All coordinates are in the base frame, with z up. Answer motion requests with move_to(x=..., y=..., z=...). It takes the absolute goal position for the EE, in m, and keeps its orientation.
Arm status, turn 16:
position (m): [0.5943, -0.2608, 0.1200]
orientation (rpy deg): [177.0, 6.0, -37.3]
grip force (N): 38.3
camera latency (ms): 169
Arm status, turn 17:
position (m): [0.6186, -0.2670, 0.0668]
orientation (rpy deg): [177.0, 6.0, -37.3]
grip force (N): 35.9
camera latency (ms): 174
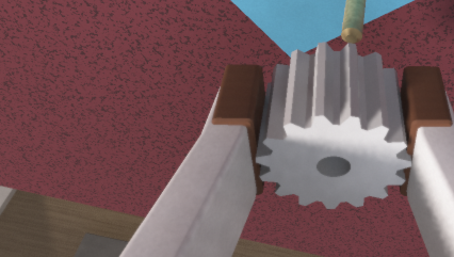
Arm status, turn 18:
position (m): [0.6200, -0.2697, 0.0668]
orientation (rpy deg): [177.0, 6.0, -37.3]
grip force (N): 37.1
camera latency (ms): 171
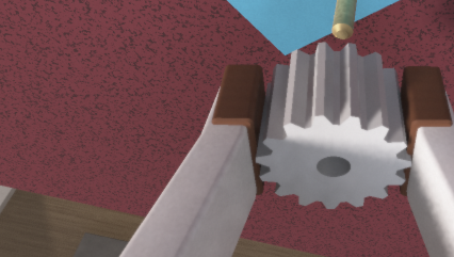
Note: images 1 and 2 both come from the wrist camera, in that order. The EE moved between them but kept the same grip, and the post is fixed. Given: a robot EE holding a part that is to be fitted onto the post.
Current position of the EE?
[0.6200, -0.2697, 0.0668]
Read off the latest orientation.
[177.0, 6.0, -37.3]
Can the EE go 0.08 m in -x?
move_to(x=0.5400, y=-0.2697, z=0.0668)
